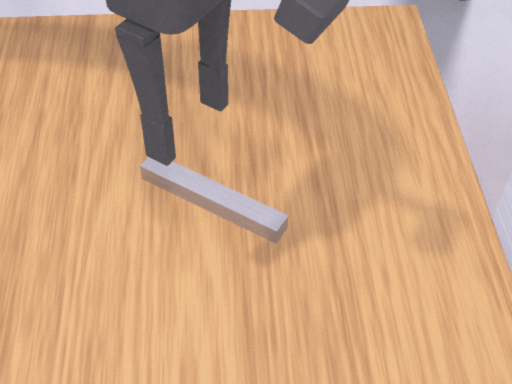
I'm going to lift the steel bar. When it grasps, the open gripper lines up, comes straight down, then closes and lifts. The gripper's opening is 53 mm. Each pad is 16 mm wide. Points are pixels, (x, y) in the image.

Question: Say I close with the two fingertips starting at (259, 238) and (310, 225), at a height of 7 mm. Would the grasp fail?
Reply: Yes.
